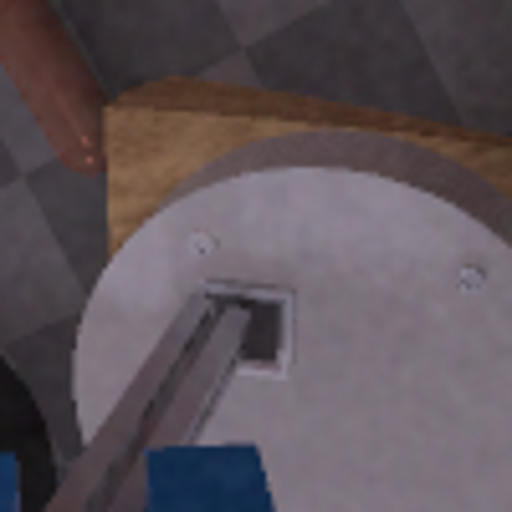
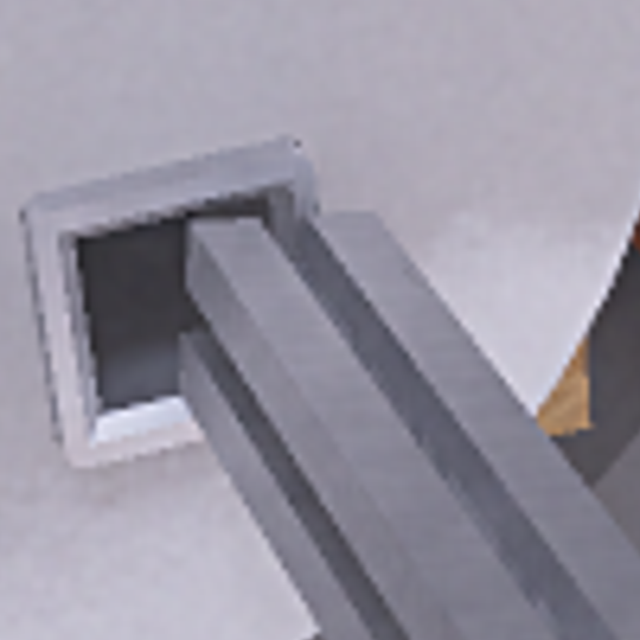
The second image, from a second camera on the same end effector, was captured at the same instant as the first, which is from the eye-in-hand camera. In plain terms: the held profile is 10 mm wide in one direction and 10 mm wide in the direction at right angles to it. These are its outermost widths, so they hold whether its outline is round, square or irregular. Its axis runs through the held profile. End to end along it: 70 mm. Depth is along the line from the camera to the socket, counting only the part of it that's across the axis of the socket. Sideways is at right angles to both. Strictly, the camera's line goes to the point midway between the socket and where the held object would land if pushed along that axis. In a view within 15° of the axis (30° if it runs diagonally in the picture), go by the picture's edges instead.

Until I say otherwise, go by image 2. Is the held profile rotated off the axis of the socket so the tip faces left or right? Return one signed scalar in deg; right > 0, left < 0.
0.0

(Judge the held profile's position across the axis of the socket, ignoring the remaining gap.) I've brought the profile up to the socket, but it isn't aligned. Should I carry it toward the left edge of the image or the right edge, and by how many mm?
The left edge, 4.1 mm

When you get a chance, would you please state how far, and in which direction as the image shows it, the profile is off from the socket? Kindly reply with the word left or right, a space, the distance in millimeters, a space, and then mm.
right 4.1 mm

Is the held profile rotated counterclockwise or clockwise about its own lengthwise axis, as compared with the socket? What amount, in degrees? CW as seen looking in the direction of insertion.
Clockwise, 10.1 degrees

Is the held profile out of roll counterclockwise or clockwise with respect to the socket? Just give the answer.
Clockwise
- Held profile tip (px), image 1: (215, 329)
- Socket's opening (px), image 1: (244, 331)
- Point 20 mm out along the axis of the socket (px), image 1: (213, 390)
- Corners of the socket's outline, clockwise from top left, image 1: (212, 297), (278, 305), (275, 366), (210, 356)
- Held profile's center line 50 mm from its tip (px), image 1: (113, 501)
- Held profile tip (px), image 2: (275, 302)
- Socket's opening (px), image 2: (188, 313)
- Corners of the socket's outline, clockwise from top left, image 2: (78, 247), (274, 201), (295, 377), (105, 424)
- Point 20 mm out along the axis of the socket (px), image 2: (300, 491)
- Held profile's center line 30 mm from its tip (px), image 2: (465, 582)
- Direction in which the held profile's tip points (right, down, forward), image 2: [-0.35, -0.55, 0.76]
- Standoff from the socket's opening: 0.0009 m
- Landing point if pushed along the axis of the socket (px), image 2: (270, 295)
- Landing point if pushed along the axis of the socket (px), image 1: (216, 327)

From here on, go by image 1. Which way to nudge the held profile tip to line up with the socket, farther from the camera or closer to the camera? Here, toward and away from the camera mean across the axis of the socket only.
Closer

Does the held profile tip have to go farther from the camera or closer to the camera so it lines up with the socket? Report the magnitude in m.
Closer, 0.0018 m
